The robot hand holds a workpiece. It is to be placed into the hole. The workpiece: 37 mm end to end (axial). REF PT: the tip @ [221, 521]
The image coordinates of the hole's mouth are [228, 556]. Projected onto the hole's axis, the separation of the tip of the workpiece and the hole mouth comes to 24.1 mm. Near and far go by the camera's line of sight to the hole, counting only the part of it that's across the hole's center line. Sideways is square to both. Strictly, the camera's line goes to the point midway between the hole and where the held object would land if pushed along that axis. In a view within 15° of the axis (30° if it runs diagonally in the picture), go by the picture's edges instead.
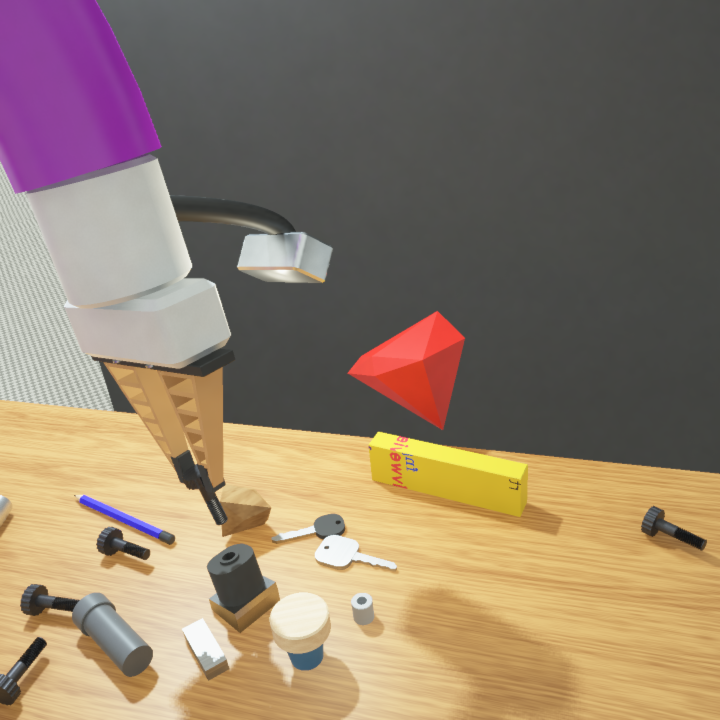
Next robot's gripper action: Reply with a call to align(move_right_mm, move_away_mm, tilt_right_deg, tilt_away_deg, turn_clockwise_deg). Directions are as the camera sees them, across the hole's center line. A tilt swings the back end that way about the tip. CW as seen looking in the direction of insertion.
align(-3.6, 0.0, 5, 1, 0)
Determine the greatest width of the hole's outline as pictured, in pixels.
14 px
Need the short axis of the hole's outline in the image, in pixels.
7 px
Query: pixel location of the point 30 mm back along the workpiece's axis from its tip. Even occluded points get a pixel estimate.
[202, 481]
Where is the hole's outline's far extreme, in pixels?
[227, 552]
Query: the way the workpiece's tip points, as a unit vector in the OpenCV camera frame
[0.32, 0.87, 0.38]
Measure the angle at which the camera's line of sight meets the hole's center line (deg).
59°
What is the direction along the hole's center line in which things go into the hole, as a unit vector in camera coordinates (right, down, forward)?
[0.25, 0.90, 0.35]
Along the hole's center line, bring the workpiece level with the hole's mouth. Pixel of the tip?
[234, 553]
